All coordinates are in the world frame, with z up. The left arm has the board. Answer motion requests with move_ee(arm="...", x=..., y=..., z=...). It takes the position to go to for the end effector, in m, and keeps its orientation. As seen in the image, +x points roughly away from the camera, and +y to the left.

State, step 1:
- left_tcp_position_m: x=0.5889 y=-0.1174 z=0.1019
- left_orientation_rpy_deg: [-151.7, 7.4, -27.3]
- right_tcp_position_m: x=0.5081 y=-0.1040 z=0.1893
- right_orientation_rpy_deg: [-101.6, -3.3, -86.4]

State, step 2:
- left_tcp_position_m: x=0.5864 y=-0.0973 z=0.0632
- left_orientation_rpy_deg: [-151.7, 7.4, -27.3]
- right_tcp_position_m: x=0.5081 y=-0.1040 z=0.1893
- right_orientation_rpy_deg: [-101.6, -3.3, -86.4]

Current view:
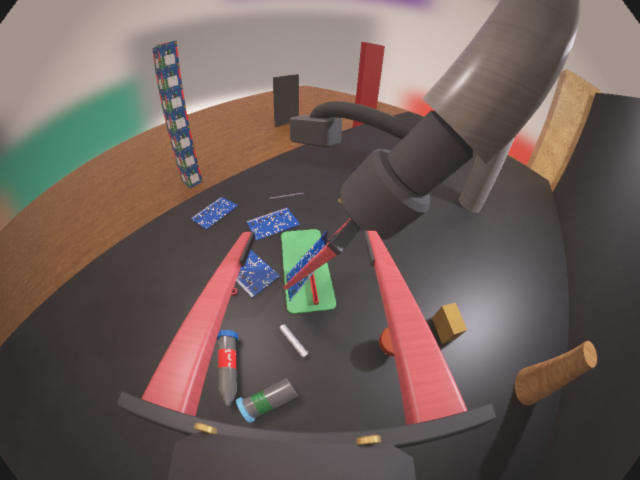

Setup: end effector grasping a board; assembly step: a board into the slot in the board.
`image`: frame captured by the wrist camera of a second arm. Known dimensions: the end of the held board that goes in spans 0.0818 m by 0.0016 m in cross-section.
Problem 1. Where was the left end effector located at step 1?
x=0.5889 y=-0.1174 z=0.1019
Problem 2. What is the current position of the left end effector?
x=0.5864 y=-0.0973 z=0.0632
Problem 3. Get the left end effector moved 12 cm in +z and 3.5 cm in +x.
move_ee(arm="left", x=0.6214, y=-0.0973, z=0.1832)
